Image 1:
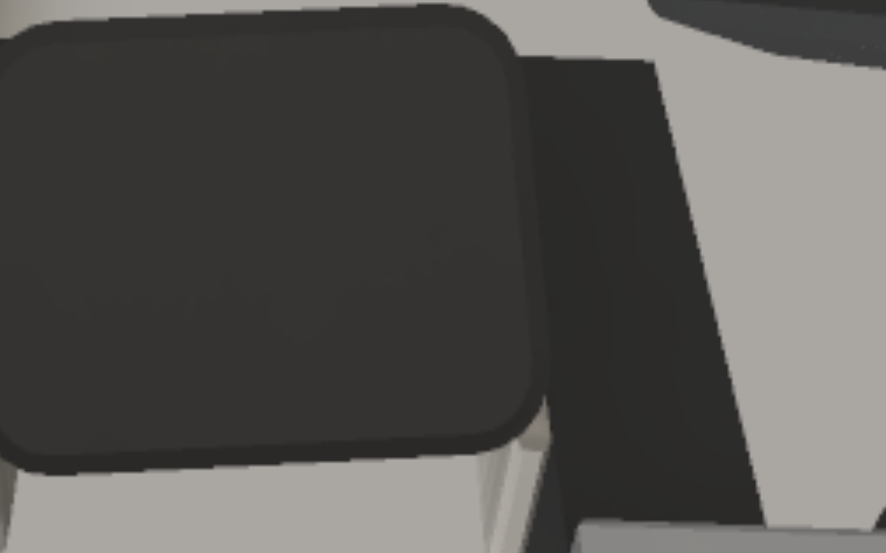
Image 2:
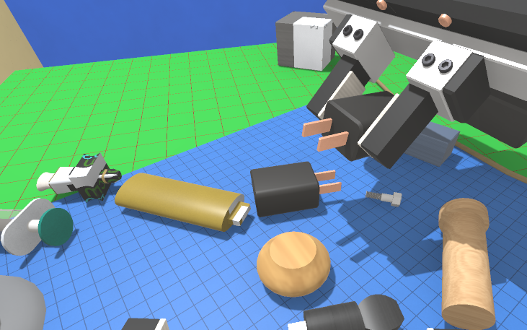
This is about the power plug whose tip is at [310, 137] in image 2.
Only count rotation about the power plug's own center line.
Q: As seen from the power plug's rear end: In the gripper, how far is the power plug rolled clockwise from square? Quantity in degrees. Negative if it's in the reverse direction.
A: -4
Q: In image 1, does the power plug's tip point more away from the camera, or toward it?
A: Away
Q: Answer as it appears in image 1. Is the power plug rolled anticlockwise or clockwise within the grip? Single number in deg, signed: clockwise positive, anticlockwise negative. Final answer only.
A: -4
